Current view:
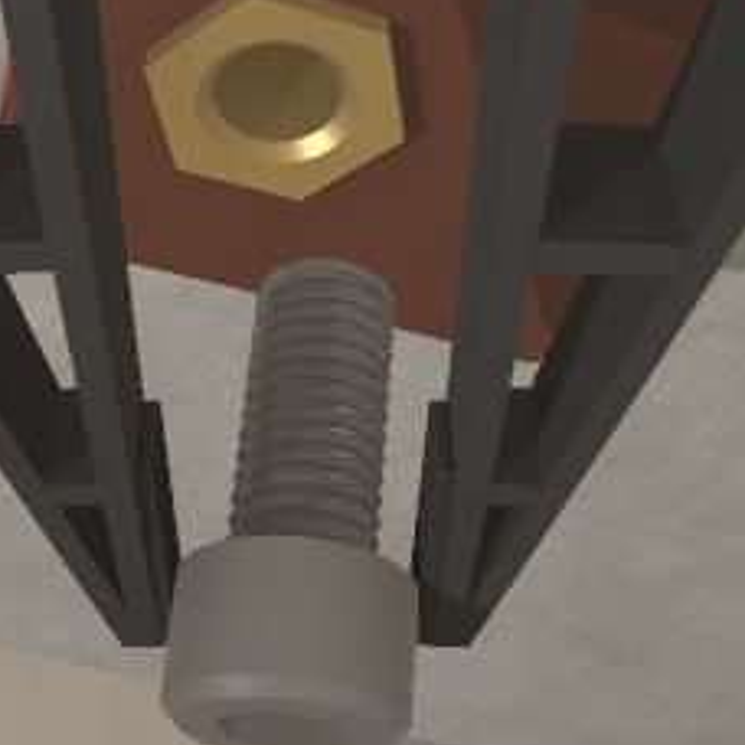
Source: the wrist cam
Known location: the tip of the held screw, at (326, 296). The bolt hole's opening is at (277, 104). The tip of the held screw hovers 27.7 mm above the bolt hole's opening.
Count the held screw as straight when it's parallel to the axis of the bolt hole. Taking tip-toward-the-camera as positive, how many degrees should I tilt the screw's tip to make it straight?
-6.5 degrees
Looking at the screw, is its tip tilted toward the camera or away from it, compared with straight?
toward
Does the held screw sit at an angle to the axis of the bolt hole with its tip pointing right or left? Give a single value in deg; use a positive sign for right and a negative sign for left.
5.1
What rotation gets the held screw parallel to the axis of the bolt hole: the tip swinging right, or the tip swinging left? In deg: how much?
Left, 5.1 degrees
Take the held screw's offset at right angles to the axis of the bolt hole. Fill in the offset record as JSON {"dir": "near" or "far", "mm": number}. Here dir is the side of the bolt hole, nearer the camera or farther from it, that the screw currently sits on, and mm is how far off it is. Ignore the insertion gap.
{"dir": "far", "mm": 5.5}
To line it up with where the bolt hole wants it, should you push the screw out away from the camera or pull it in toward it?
Pull in
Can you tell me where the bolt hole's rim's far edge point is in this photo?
(278, 152)
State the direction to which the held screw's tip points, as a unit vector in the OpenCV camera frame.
[0.09, -0.91, 0.40]
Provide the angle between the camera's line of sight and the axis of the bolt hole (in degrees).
39.9 degrees
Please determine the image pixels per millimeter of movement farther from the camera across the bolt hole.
6.0
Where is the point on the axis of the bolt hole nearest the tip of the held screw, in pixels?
(274, 263)
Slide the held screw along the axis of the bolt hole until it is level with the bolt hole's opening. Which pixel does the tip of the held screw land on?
(324, 137)
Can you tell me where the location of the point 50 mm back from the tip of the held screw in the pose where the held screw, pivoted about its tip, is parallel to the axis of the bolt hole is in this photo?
(331, 698)
